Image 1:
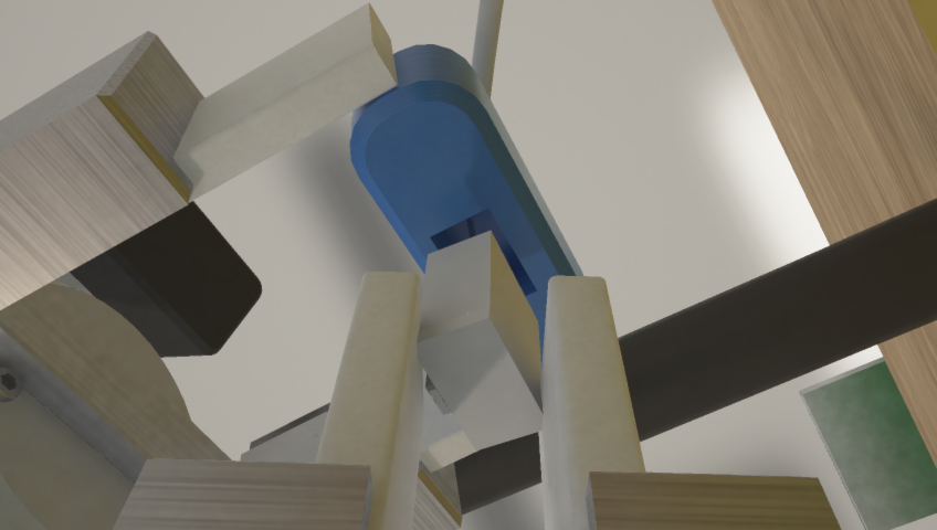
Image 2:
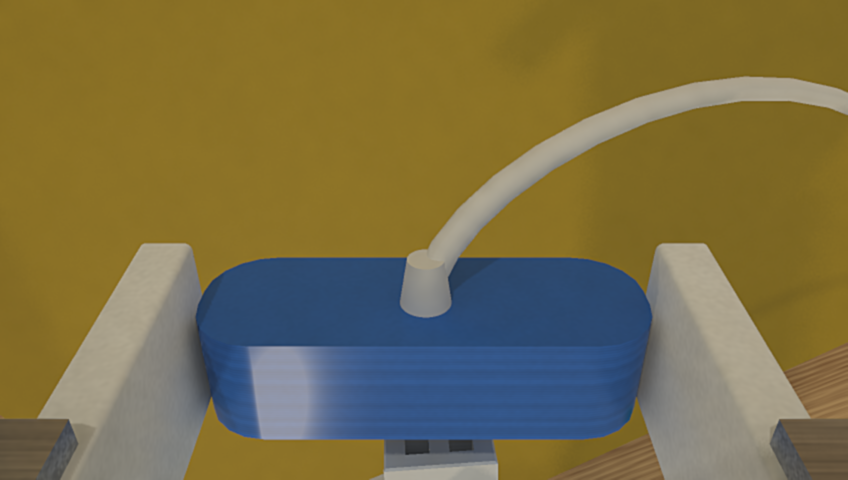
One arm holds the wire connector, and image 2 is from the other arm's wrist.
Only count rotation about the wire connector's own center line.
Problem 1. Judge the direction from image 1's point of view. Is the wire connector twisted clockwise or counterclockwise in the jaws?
Counterclockwise
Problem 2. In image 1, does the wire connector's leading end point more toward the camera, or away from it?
Away
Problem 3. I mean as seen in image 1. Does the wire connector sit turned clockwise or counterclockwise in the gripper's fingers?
Counterclockwise
